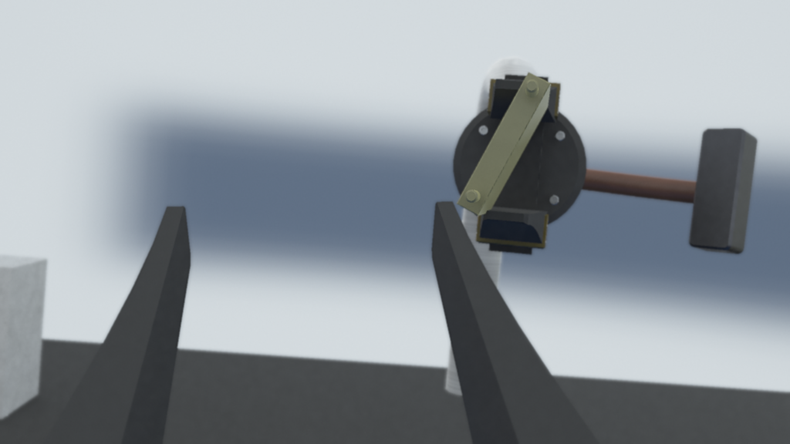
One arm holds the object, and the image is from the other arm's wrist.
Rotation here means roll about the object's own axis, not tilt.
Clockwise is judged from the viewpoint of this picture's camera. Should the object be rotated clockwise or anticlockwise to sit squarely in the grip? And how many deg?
anticlockwise, 24°
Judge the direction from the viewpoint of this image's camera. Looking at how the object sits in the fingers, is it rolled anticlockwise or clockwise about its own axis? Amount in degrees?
clockwise, 24°
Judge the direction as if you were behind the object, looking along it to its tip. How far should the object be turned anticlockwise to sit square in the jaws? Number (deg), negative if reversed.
-24
